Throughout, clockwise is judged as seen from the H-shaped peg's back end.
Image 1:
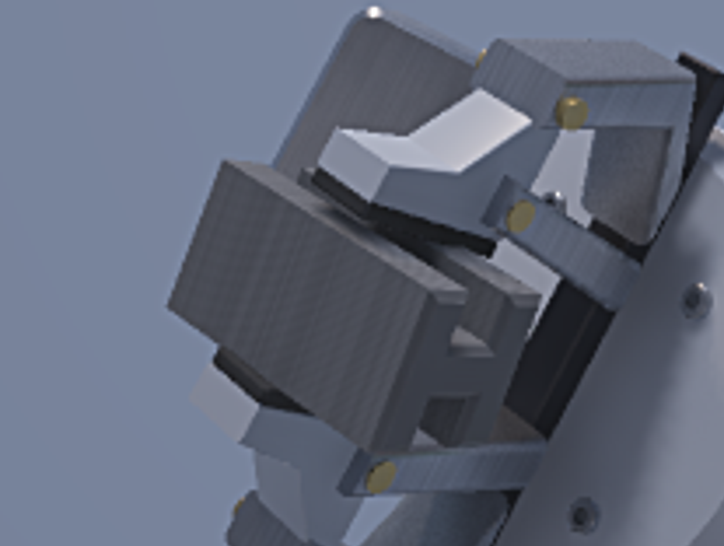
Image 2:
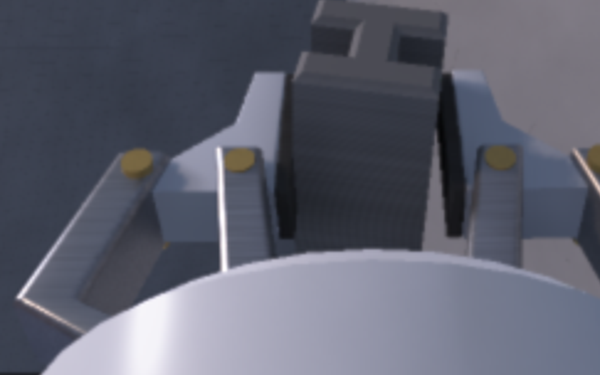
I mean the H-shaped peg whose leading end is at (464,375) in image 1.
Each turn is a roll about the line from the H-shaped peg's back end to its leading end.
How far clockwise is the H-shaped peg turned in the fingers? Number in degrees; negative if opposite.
8

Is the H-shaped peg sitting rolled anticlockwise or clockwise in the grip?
clockwise
